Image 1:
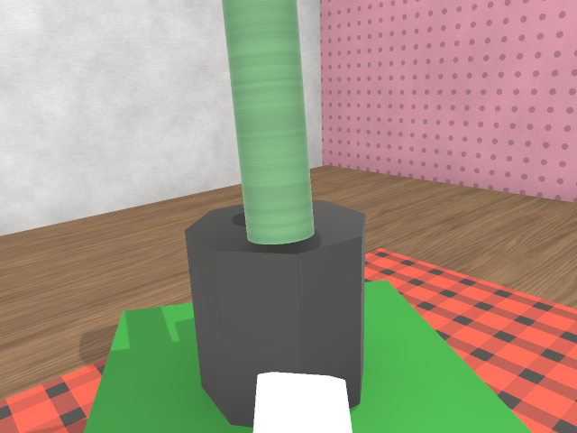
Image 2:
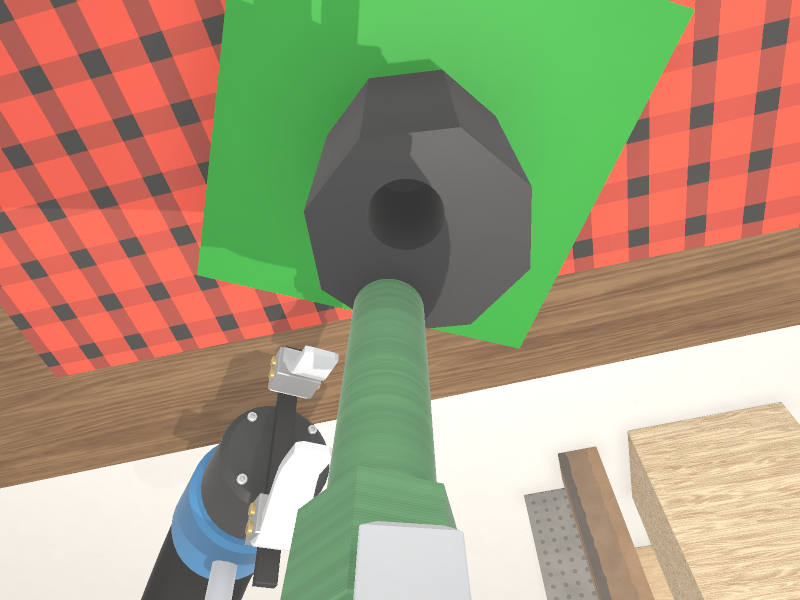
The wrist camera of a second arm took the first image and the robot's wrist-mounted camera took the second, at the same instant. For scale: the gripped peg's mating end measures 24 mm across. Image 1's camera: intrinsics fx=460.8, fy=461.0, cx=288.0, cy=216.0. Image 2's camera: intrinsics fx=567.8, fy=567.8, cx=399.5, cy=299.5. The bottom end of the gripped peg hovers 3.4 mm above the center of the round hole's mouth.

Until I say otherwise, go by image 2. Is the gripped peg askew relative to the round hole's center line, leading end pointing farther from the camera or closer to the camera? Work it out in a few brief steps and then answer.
If it were straight, the gripped peg would be seen about 35° from end-on
It's seen about 30° from end-on
Its tail end leans 35 - 30 = 5° closer to the camera, so its leading end points farther from the camera
=> farther
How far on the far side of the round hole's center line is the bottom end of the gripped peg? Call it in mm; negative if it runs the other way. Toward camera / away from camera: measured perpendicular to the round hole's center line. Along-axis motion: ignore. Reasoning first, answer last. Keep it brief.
Image 2: leading end at (388, 310), round hole at (406, 215)
Image 1: leading end at (280, 234), round hole at (258, 218)
Let g be the gap along the axis, d the offset away from image 2's camera, and s the offset to the right in image 2
s ≈ -5.9 mm
In image 2 it looks 31.6 mm out along the axis: 0.43 g + 0.9 d + 0.03 s = 31.6
In image 1 it looks -6.4 mm out along the axis: 0.96 g - 0.27 d + 0.11 s = -6.4
Solving: g = 3.5 mm, d = 33.6 mm
=> 33.6
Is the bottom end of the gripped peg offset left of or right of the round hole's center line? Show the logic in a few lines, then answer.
Leading end at (388, 310), round hole at (406, 215)
Gap along the axis ≈ 3.4 mm
Pushed straight in, it lands at (388, 304)
Its miss has a component of 18.1 px left
Scale that way ≈ 3.04 px/mm
Offset = 18.1 / 3.04 = 6.0 mm
=> left
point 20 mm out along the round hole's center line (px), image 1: (256, 172)
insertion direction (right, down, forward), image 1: [0.04, 0.96, 0.29]
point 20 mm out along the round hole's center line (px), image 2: (407, 246)
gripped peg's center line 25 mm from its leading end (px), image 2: (387, 351)
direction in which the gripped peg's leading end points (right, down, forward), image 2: [0.00, -0.48, 0.88]
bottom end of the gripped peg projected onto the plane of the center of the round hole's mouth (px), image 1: (281, 243)
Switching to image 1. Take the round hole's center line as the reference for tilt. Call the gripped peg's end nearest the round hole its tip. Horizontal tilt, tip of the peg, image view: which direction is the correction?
Left
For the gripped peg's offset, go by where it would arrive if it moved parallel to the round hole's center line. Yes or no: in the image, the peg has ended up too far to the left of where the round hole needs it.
No
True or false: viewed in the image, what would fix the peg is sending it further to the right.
False
